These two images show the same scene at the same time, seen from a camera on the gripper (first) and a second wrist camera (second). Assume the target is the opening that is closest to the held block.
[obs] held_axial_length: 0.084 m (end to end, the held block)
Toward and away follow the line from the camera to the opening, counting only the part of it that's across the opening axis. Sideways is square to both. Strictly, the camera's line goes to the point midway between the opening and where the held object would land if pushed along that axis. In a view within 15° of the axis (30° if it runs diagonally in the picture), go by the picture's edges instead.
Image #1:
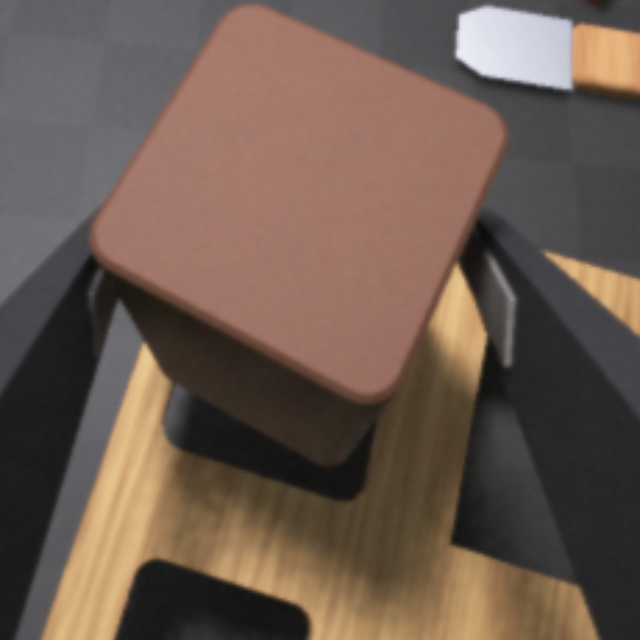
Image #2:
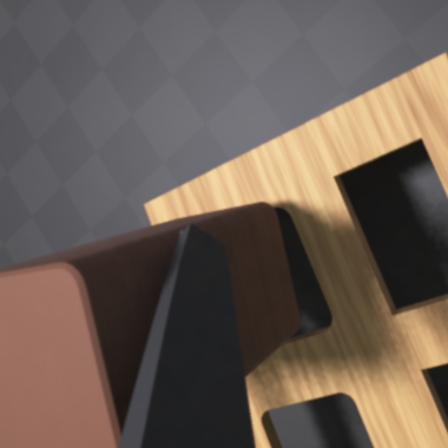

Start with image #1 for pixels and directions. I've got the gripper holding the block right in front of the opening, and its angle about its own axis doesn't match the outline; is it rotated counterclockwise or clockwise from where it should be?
It's rotated 11.6° clockwise from where it should be.

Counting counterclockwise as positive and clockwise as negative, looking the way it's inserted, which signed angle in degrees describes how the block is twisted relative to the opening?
-11.6°

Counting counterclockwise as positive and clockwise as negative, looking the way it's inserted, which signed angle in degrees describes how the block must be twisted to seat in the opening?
11.6°

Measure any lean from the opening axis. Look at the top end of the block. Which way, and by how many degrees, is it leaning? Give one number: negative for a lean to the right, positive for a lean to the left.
+4.3°

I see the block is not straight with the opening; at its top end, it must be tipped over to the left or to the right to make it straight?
It must be tipped to the right.

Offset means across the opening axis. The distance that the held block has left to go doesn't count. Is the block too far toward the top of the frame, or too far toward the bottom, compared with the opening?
Too far toward the top

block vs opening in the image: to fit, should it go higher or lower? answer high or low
low

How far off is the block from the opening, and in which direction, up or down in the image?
7.1 mm up

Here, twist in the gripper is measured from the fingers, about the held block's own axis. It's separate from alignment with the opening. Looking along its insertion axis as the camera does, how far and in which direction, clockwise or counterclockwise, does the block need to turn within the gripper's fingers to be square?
It needs to turn 26.9° counterclockwise in the fingers.

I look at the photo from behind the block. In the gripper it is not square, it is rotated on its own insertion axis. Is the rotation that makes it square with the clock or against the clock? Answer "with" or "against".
against
